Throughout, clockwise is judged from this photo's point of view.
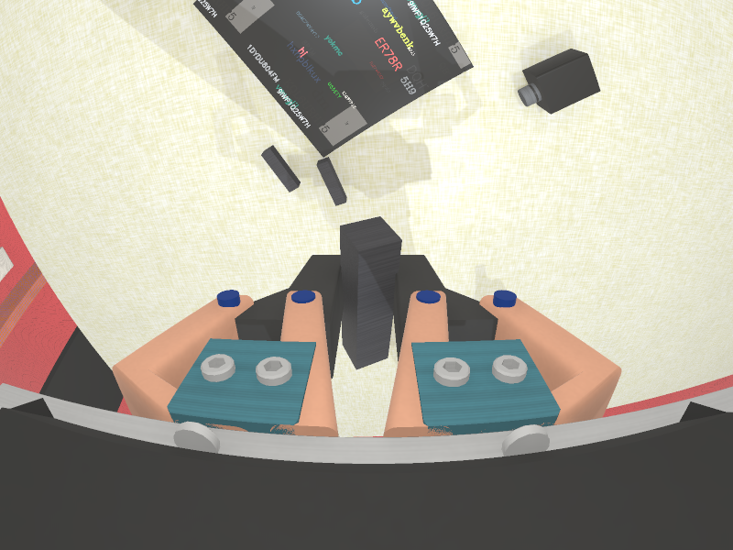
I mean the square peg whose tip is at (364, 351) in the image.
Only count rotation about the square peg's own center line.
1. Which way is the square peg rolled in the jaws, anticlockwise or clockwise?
Anticlockwise
